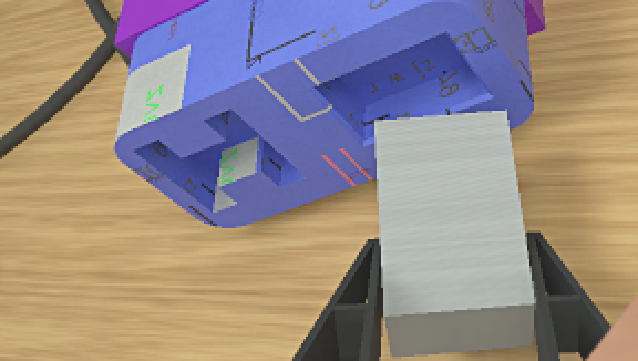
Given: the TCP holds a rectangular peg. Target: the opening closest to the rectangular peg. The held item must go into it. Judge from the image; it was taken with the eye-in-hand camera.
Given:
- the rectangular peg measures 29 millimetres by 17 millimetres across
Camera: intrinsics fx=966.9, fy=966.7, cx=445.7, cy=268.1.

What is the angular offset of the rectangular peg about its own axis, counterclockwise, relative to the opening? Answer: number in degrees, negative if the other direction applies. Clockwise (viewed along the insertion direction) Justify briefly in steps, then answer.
Across its tip, its midline runs from (377, 146) to (505, 135)
Matched to the opening, that would run from (386, 163) to (499, 117)
So it's rolled about 26° clockwise
Answer: -26
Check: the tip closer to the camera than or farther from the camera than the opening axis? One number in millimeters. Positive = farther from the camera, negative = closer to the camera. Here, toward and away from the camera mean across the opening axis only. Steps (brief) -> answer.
Tip at (441, 140), opening at (402, 93)
Gap along the axis ≈ 8.0 mm
Pushed straight in, it lands at (440, 113)
Its miss has a component of 21.1 px farther from the camera
Scale that way ≈ 2.99 px/mm
Offset = 21.1 / 2.99 = 7.1 mm
Answer: 7.1
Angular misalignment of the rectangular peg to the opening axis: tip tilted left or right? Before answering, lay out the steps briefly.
Tip at (441, 140)
30 mm back along its center line: (452, 250)
If it were straight, that would be at (445, 252)
The difference has a component of 7.1 px right
At about 4.79 px/mm, that's 7.1 / 4.79 = 1.5 mm
Its tail end leans asin(1.5 / 30) = 3° that way, so its tip points left
Answer: left
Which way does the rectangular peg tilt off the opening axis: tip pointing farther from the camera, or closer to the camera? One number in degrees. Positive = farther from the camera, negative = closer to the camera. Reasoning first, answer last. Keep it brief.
If it were straight, the rectangular peg would be seen about 50° from end-on
It's seen about 50° from end-on
Its tail end leans 50 - 50 = 0°
Answer: 0
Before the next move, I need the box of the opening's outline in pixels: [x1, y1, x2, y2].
[313, 36, 488, 143]
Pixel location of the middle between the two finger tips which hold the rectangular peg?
(454, 251)
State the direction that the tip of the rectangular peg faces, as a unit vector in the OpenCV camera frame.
[-0.08, -0.84, 0.54]
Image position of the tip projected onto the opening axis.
(402, 120)
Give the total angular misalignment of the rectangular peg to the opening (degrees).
3°
